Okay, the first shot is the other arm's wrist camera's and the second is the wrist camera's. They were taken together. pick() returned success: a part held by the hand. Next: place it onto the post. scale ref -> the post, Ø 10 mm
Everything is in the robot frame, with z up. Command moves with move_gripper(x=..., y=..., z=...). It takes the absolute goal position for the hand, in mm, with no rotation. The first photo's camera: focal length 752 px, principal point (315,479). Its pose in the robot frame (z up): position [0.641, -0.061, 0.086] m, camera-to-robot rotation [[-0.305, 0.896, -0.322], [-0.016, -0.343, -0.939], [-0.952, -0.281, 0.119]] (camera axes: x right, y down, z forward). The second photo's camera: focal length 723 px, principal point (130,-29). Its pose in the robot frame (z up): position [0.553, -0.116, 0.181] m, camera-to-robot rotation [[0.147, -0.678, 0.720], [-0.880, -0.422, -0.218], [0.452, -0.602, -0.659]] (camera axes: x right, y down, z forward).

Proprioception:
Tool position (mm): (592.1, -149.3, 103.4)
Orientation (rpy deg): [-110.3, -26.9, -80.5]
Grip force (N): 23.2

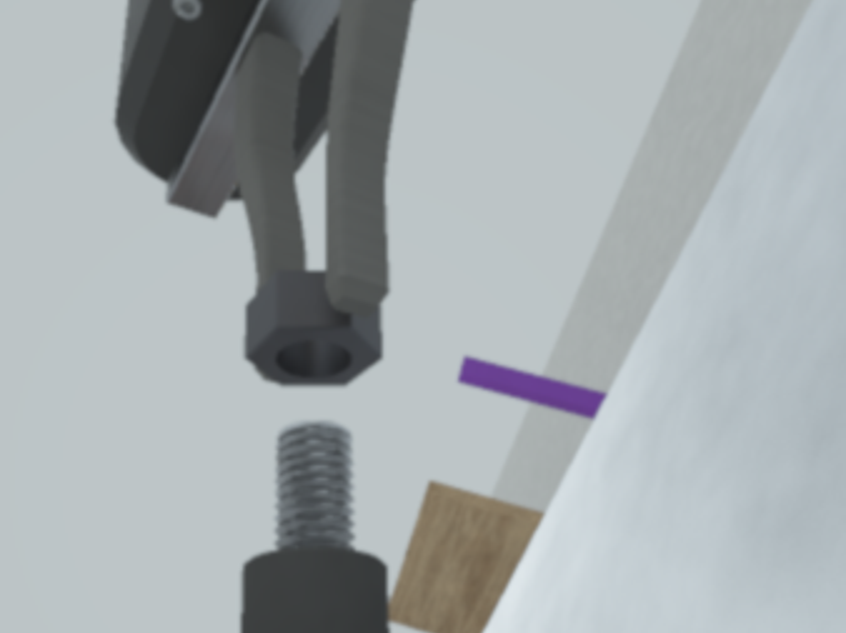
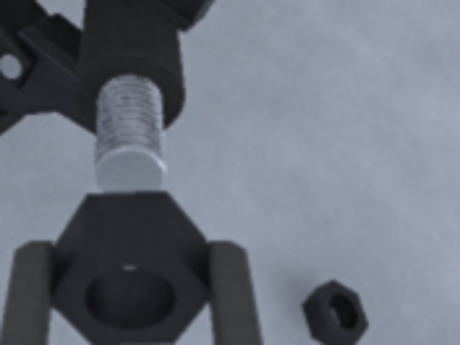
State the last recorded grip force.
23.2 N
